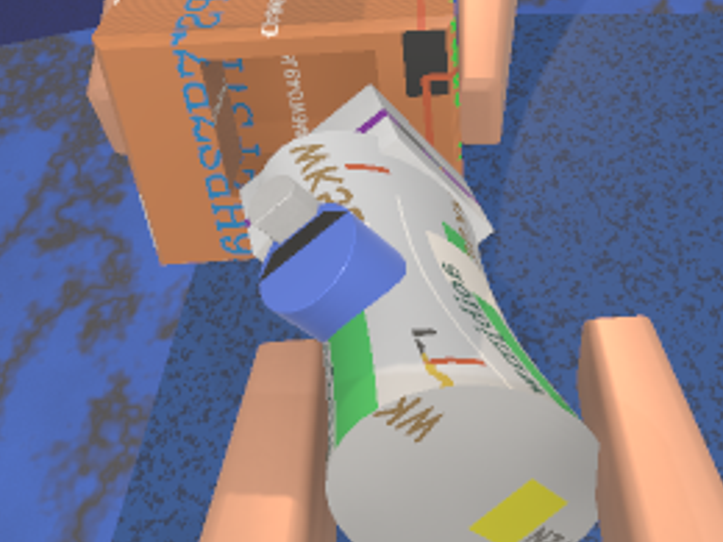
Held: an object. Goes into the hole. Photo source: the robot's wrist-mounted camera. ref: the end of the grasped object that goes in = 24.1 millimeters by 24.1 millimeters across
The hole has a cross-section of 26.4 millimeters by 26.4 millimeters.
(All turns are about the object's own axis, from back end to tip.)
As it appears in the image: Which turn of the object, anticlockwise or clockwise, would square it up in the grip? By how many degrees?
32° clockwise
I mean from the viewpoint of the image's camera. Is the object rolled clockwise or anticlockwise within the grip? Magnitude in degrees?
32° anticlockwise
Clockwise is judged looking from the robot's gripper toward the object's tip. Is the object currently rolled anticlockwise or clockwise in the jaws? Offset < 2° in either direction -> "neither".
Anticlockwise
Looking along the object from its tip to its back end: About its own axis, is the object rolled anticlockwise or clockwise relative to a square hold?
Clockwise
